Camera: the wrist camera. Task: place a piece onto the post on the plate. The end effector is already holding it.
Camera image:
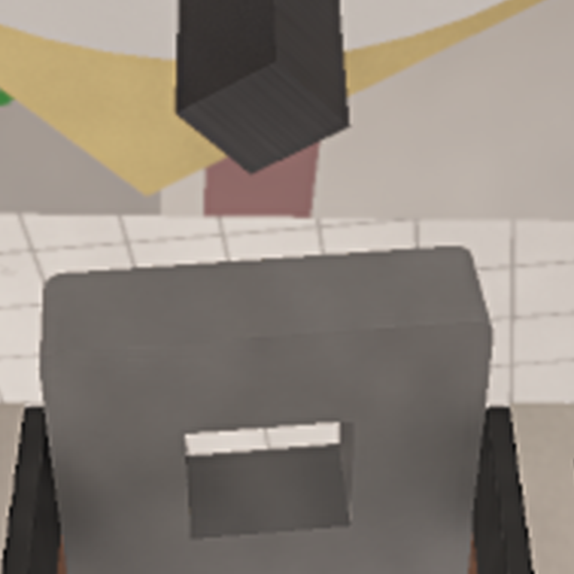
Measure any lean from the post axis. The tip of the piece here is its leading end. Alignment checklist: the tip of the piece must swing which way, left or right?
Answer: right
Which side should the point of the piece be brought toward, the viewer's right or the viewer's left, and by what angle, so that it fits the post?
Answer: The viewer's right, 4°
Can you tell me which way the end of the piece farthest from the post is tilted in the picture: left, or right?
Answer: Right
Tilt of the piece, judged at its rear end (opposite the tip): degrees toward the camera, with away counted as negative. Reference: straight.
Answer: 10°
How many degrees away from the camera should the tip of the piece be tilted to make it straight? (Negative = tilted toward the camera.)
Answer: -10°
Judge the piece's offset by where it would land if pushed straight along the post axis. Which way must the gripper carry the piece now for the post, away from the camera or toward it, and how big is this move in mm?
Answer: Away from the camera, 1 mm.
